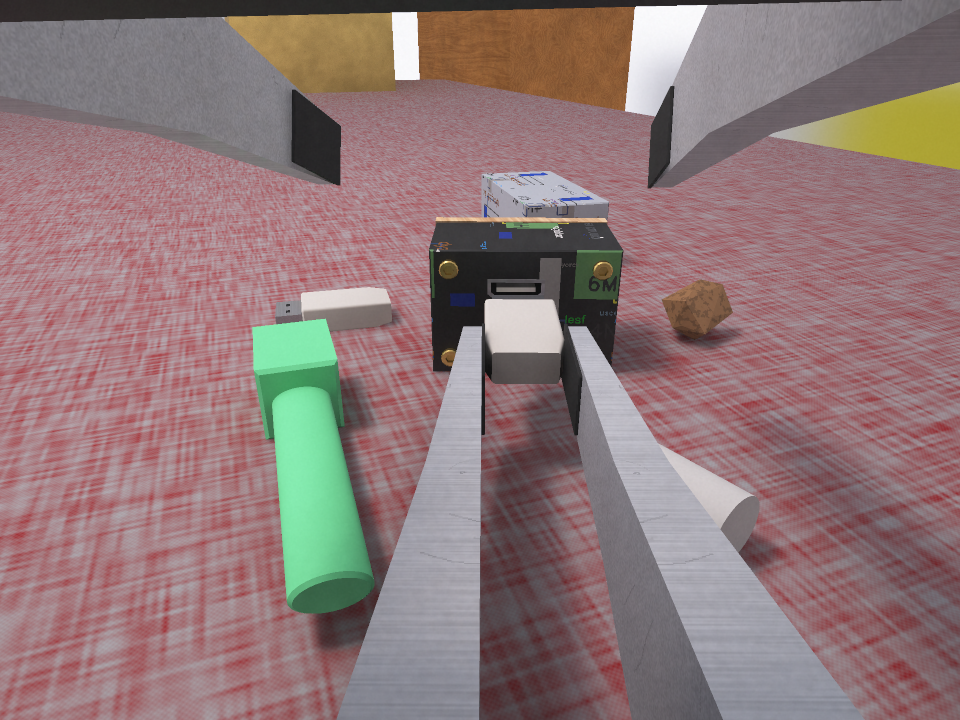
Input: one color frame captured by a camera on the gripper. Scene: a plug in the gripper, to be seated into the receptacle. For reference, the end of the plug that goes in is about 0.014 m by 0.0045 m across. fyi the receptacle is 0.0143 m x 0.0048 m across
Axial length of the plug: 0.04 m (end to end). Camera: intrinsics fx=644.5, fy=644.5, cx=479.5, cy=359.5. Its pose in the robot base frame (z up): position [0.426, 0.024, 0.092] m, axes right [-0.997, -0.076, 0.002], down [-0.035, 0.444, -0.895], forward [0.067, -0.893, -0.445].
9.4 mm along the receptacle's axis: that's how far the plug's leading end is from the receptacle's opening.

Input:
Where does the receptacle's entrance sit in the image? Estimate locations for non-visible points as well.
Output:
[516, 290]
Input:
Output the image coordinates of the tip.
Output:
[517, 302]
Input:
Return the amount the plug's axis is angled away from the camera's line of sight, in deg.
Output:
22°
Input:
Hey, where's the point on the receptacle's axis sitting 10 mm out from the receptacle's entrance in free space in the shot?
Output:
[517, 303]
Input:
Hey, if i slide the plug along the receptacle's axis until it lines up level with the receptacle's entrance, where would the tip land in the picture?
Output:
[516, 290]
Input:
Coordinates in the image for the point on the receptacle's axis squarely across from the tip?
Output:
[517, 302]
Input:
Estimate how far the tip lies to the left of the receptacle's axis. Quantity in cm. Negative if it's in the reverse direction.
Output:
0.0
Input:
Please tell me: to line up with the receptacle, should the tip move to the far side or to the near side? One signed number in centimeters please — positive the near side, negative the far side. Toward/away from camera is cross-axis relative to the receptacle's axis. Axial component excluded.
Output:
0.0
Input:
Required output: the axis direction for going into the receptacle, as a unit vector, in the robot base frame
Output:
[0.06, -1.00, 0.00]
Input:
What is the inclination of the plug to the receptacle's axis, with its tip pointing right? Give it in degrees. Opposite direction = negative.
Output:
0
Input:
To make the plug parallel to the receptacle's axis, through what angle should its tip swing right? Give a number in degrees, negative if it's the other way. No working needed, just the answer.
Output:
0
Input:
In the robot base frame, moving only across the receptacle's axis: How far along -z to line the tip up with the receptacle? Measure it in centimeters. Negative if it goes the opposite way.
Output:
0.0
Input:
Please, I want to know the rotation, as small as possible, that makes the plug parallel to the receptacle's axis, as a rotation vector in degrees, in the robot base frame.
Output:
[0, 0, 0]
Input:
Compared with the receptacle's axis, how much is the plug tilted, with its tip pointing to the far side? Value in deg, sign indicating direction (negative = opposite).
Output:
0
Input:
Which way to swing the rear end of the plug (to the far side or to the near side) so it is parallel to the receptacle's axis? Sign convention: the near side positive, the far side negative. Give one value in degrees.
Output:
0
